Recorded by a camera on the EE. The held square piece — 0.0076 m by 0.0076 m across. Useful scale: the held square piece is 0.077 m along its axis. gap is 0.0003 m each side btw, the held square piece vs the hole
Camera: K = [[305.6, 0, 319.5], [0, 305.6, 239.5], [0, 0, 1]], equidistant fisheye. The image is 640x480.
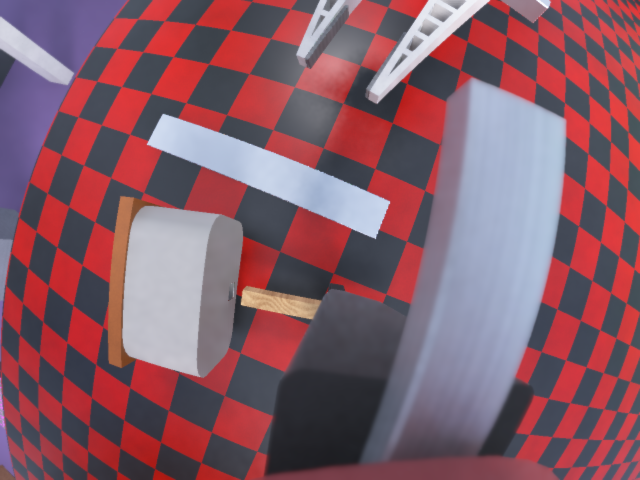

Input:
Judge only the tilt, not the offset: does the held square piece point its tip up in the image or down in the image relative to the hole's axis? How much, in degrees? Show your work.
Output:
Tip at (243, 295)
30 mm back along its center line: (305, 307)
If it were straight, that would be at (305, 304)
The difference has a component of 2.8 px down in the image
At about 2.1 px/mm, that's 2.8 / 2.1 = 1.3 mm
Its back end leans asin(1.3 / 30) = 2° that way, so its tip points up in the image
Final answer: 2° up
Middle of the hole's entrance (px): (231, 291)
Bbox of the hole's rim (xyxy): [228, 282, 234, 300]
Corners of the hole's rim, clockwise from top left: (230, 283), (234, 282), (232, 298), (228, 300)
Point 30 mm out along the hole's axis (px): (292, 301)
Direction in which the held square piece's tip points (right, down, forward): [-0.98, -0.18, -0.01]
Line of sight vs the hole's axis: 75°
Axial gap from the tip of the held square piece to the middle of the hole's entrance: 6.3 mm
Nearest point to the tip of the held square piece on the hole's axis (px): (244, 293)
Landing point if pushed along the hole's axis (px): (231, 293)
